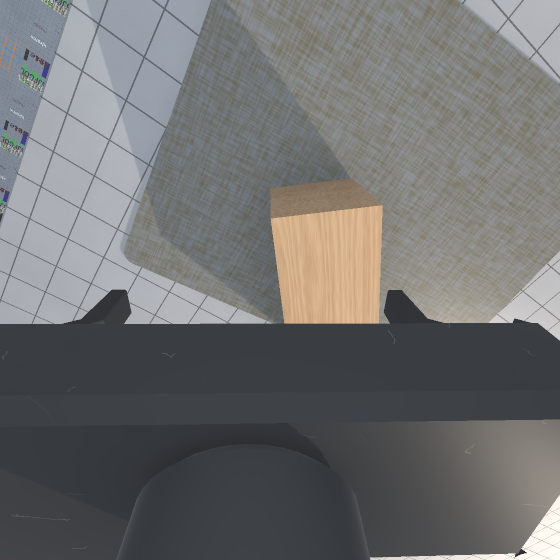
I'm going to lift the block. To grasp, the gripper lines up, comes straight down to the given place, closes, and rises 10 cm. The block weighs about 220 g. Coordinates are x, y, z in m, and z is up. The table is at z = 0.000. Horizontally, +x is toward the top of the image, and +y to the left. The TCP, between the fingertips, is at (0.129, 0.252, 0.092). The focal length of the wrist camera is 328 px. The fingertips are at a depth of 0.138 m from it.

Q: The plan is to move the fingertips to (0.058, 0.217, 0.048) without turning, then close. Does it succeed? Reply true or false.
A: true
